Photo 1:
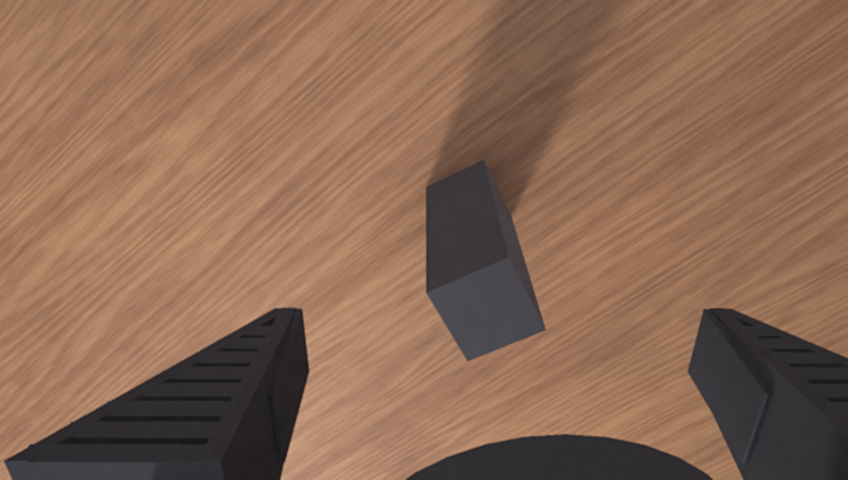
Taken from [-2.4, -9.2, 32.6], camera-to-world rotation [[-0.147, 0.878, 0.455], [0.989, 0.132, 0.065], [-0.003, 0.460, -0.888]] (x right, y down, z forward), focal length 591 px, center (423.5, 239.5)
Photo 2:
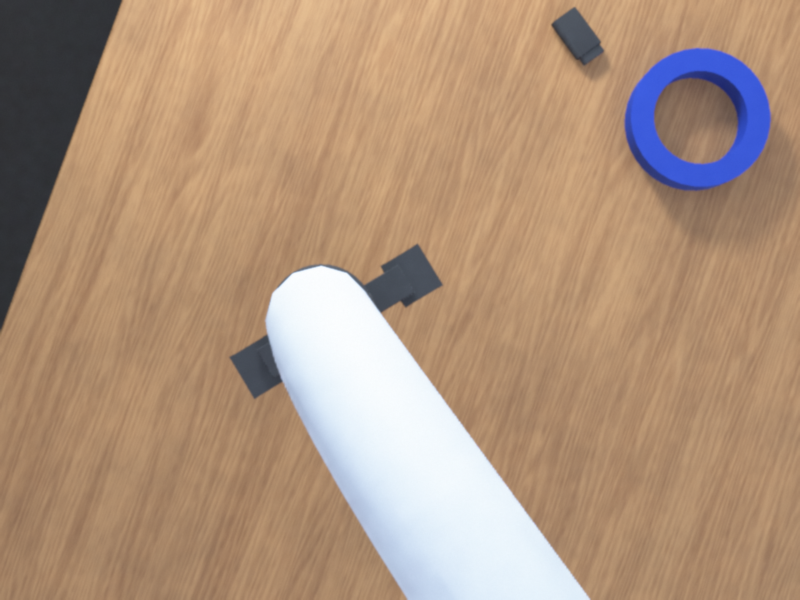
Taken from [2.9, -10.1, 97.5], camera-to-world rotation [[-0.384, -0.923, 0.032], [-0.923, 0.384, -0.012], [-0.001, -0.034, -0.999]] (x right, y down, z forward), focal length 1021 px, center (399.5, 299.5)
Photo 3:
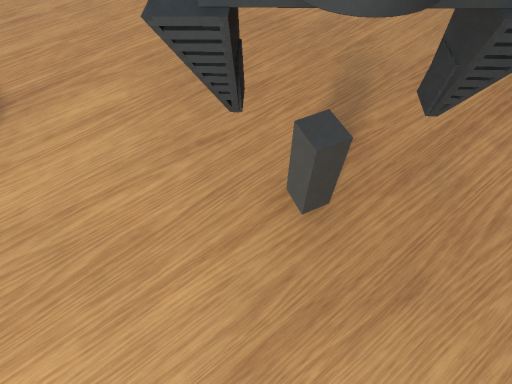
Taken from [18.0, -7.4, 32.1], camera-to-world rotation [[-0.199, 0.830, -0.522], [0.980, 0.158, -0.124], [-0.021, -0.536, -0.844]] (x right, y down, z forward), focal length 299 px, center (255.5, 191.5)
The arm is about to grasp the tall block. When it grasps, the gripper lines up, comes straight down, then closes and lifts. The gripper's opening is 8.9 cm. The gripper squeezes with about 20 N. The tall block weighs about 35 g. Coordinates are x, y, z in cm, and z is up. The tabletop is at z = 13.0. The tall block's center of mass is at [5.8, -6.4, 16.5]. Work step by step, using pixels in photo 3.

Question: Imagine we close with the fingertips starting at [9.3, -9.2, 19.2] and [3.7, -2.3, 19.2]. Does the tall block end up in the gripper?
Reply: Open fingertips: [260, 180] and [393, 122]
Their height above the table: 6.2 cm
Way in: clear.
The fingers overlap it by 0.9 cm from their tips.
Width at the pads: 2.2 cm
Once gripped, the pads press on it head-on.
Weight: about 35 g
Center of mass: [314, 167], 0.8 cm horizontally from the middle of where it's gripped
The pads can hold that.
Answer: Yes
